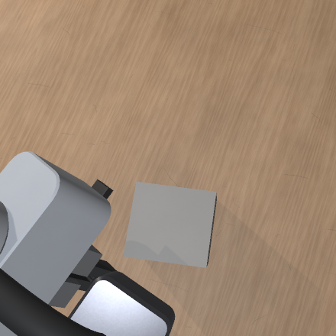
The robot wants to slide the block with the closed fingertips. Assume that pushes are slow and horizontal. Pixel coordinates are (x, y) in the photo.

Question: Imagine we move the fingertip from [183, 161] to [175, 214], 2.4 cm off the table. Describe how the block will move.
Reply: It slides along with almost no turn.

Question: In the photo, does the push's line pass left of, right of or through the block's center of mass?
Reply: Through it

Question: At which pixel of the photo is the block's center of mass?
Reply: [174, 225]
